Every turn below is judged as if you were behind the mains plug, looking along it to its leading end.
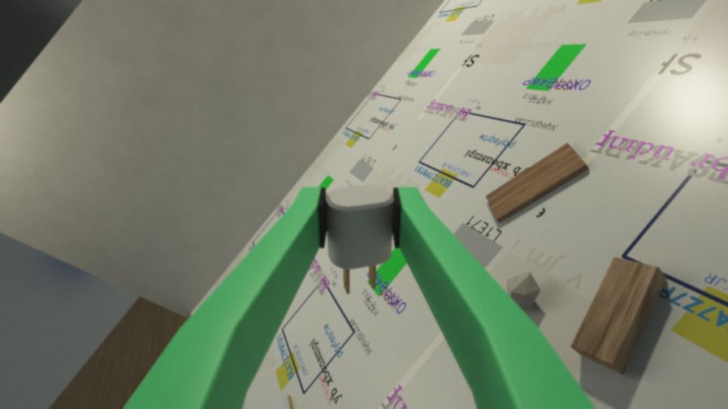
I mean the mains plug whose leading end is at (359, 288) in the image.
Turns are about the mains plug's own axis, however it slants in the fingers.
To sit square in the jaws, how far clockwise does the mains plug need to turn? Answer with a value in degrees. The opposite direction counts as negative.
16.1
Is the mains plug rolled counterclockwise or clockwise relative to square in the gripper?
Counterclockwise
